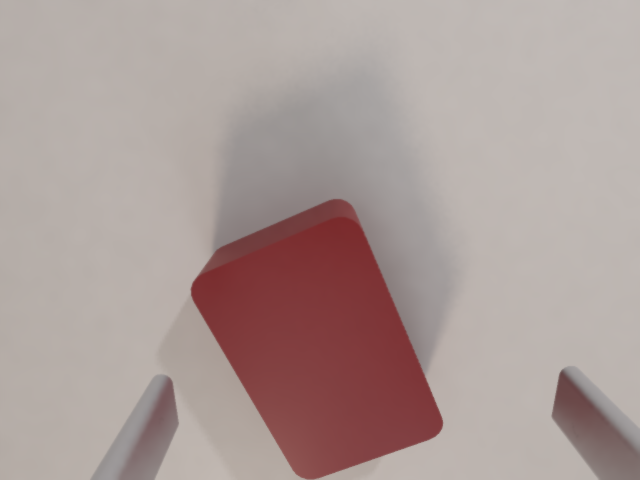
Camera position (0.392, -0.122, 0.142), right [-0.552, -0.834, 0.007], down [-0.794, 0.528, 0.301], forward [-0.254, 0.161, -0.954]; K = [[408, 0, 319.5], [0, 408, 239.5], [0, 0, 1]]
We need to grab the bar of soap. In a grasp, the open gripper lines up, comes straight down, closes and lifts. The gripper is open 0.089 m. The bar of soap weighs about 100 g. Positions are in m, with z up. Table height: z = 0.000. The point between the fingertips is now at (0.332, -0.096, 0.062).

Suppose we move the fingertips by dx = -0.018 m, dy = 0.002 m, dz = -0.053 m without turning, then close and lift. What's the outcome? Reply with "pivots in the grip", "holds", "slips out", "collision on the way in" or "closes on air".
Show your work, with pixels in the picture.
Open fingertips: (249, 341) and (489, 336)
Their height above the table: 0.009 m
Way in: a finger hits the bar of soap at (241, 382).
Answer: collision on the way in

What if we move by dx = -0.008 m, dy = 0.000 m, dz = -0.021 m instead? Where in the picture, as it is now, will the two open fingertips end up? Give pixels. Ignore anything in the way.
(219, 370) and (525, 363)
